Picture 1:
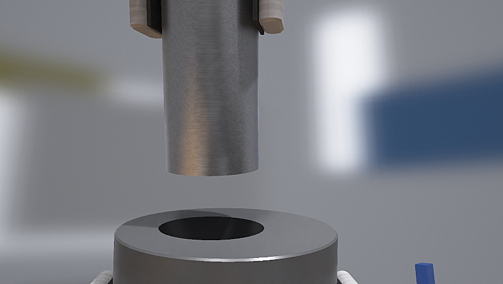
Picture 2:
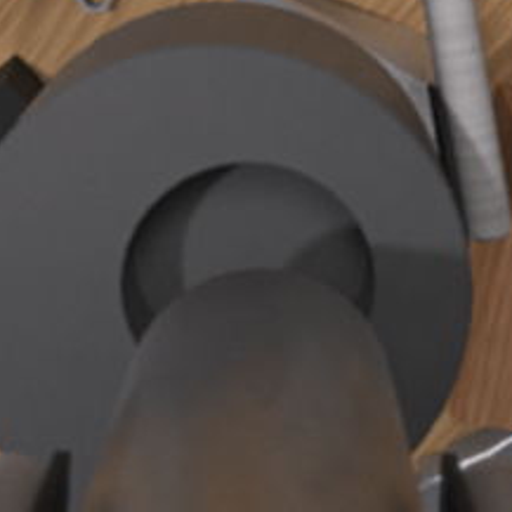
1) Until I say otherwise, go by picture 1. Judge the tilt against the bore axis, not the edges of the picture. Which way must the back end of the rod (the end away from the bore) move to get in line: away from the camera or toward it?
Away from the camera
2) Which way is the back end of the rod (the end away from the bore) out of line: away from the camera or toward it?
Toward it
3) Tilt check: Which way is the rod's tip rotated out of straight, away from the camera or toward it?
The tip is rotated 6° away from the camera.
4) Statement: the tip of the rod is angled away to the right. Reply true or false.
true
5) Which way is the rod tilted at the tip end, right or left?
Right
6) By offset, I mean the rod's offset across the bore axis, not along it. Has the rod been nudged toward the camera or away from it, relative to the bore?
Away from it
